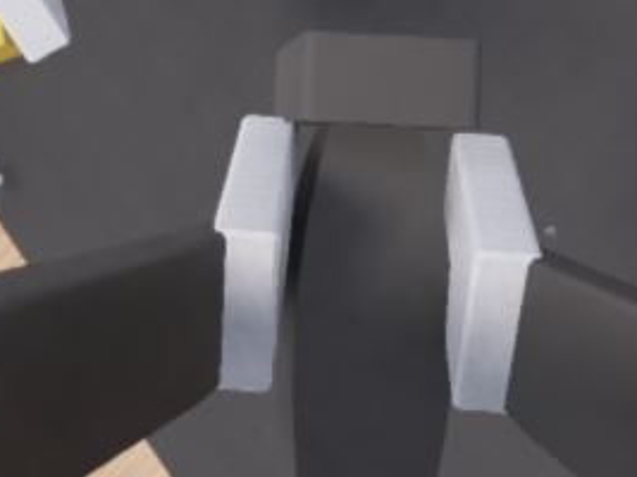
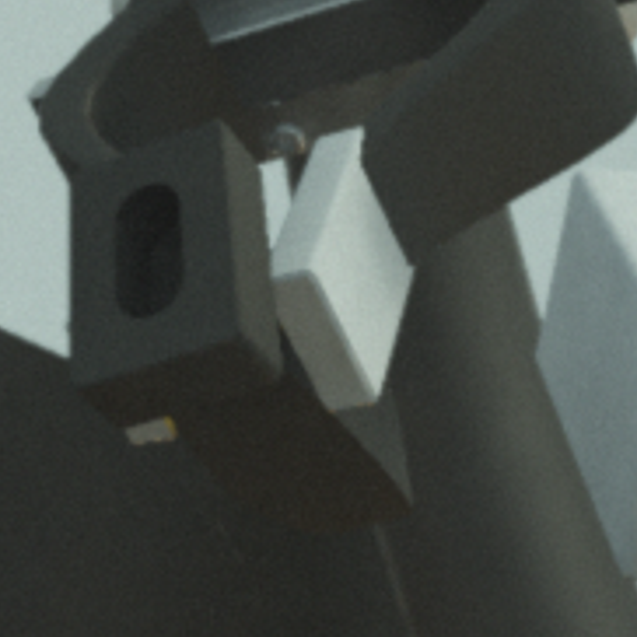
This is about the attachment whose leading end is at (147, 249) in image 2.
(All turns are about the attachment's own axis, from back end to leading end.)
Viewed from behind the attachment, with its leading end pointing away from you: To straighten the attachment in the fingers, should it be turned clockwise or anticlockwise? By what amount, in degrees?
8° anticlockwise

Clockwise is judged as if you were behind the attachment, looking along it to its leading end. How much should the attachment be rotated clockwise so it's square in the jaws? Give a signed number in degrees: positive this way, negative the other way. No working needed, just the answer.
-8

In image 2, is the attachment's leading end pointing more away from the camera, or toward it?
Toward
